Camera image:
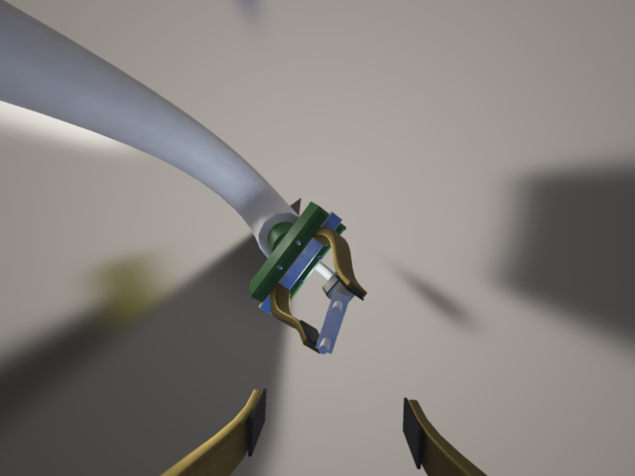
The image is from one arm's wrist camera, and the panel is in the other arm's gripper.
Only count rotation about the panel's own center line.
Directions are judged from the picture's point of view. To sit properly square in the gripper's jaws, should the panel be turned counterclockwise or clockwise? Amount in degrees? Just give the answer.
clockwise, 19°
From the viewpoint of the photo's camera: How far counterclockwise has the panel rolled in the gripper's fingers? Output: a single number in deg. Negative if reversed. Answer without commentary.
19
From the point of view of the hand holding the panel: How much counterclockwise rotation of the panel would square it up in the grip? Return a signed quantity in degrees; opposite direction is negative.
19
